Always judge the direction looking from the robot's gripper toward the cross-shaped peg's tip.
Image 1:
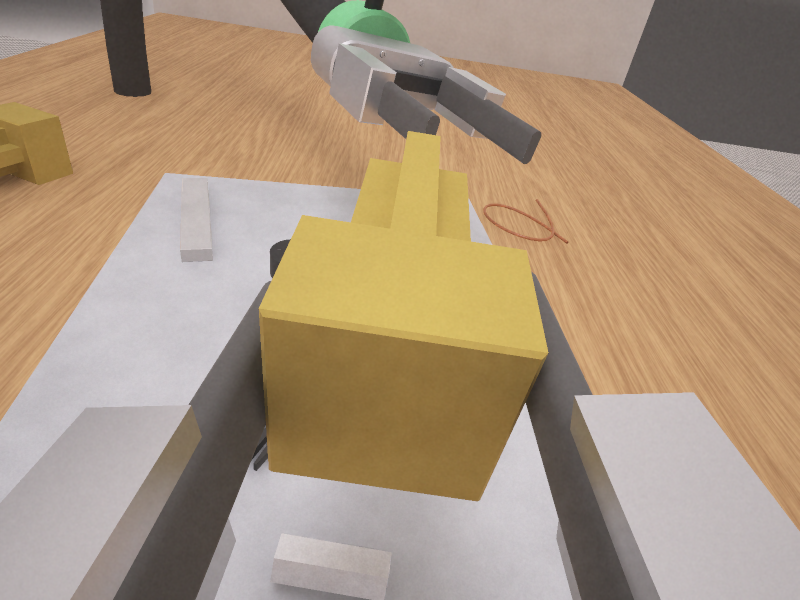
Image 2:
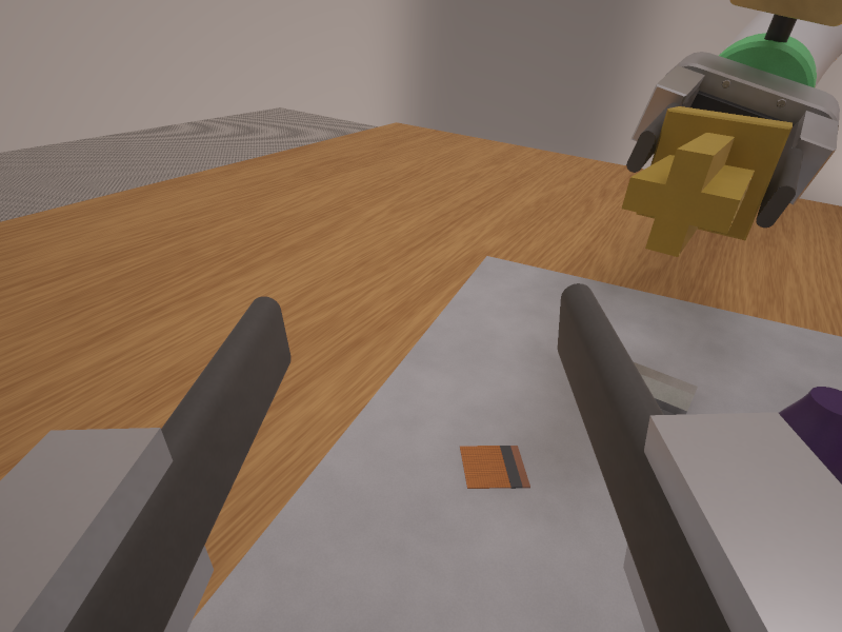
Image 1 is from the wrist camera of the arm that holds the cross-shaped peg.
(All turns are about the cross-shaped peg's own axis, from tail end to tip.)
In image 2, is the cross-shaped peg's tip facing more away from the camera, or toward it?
toward

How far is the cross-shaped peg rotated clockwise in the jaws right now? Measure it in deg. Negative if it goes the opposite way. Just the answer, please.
11.7
